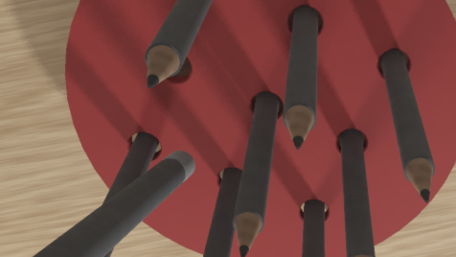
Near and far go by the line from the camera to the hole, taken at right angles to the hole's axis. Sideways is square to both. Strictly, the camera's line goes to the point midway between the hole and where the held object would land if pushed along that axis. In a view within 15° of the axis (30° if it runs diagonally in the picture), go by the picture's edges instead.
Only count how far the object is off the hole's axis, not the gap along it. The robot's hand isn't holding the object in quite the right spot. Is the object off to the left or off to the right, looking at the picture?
It's off to the right.
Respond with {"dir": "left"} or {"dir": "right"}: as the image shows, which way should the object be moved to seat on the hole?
{"dir": "left"}
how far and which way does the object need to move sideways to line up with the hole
14.3 mm left
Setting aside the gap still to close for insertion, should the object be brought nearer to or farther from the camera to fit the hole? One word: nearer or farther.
nearer
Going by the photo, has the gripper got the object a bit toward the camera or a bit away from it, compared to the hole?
A bit away from the camera, 6.0 mm.
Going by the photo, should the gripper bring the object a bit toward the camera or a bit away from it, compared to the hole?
A bit toward the camera, 6.0 mm.
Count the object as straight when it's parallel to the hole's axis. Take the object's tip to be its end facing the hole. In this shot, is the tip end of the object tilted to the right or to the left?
It's tilted to the right.
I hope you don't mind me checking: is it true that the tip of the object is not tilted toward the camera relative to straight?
Yes
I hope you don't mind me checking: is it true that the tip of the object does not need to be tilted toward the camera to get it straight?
No
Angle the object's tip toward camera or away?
toward
